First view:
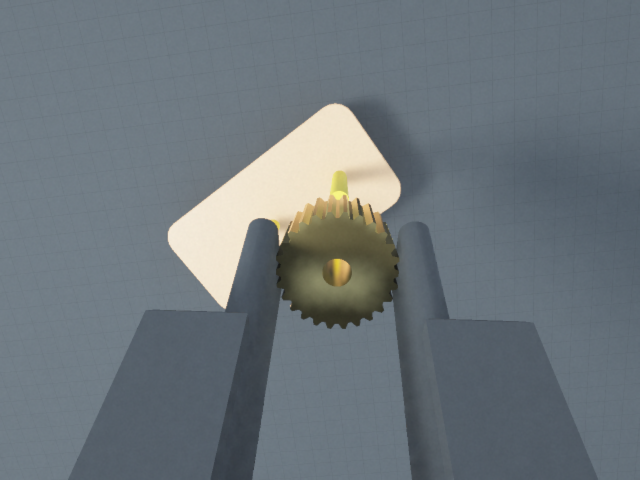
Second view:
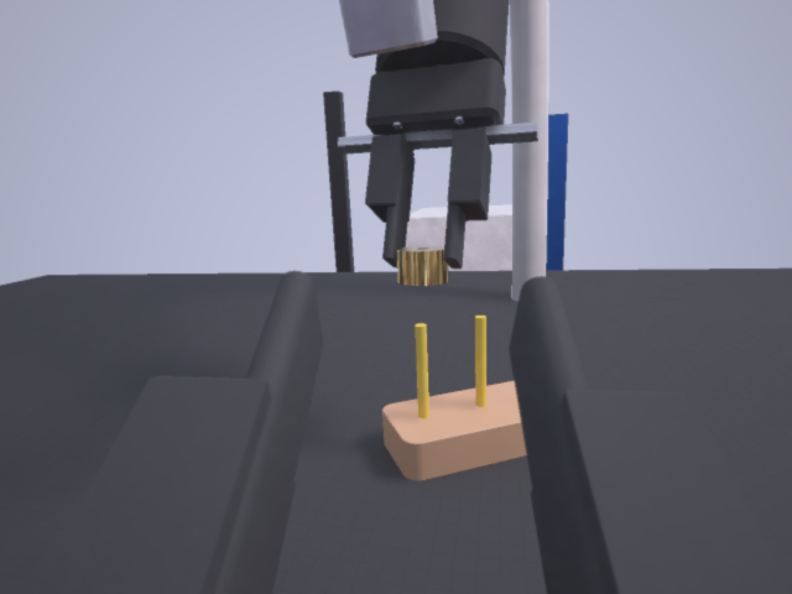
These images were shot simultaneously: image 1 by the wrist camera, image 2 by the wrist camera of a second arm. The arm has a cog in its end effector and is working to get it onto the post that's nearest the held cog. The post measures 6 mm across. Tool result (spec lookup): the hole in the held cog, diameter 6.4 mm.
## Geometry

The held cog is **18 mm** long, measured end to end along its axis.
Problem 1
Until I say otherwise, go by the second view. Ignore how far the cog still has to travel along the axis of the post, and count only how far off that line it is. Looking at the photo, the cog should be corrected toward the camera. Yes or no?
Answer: Yes
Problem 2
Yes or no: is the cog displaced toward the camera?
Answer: No
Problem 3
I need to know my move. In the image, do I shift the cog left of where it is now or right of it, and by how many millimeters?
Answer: Left of it, 2.2 mm
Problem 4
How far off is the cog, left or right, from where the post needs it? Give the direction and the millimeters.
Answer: 2.2 mm right
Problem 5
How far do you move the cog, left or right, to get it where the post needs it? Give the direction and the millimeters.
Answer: 2.2 mm left
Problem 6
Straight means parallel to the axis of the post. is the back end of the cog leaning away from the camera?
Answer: yes
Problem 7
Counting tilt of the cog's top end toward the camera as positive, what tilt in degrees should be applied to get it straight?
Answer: 2°
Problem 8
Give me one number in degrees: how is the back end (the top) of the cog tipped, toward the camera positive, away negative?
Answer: -2°
